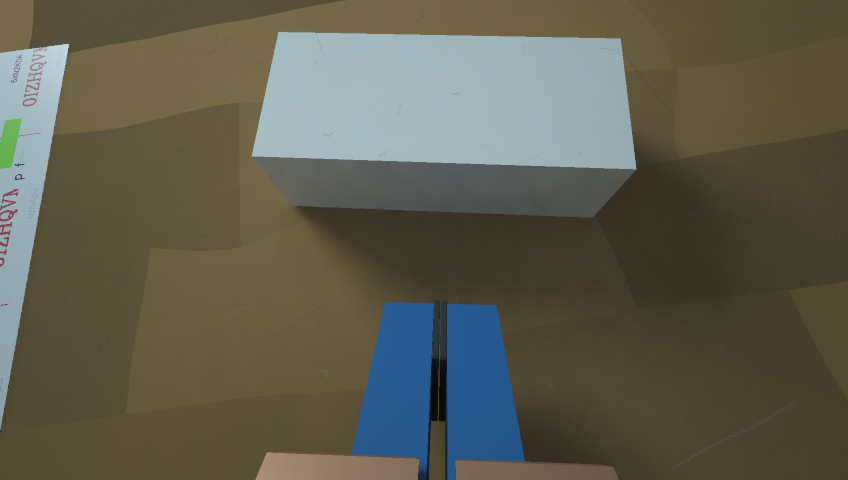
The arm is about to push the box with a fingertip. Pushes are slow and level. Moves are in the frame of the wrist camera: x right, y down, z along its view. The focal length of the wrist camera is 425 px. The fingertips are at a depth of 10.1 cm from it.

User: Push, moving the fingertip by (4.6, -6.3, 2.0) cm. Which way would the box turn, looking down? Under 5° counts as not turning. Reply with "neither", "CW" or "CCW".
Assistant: CCW
